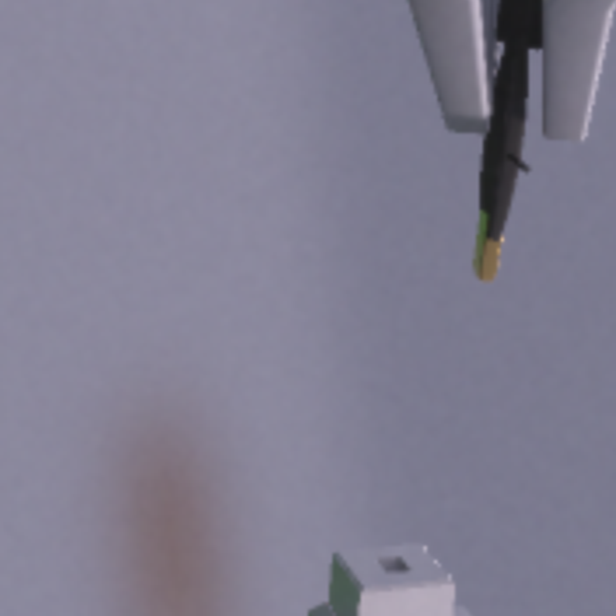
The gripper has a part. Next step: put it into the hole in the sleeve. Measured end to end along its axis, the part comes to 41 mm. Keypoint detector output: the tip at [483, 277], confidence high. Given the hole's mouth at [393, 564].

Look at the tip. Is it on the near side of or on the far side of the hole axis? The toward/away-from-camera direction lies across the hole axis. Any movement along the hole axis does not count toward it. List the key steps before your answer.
Tip at [483, 277], hole at [393, 564]
Gap along the axis ≈ 29.1 mm
Pushed straight in, it lands at [458, 555]
Its miss has a component of 10.9 px to the far side
Scale that way ≈ 3.57 px/mm
Offset = 10.9 / 3.57 = 3.1 mm
=> far side
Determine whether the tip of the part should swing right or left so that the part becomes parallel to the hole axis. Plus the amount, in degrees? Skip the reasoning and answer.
3° right
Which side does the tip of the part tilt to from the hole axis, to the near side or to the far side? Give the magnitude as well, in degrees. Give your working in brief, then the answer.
If it were straight, the part would be seen about 81° from end-on
It's seen about 75° from end-on
Its back end leans 81 - 75 = 6° to the near side, so its tip points to the far side
=> 6° to the far side
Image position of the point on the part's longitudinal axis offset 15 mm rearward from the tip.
[504, 134]
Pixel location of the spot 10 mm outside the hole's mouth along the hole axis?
[401, 466]
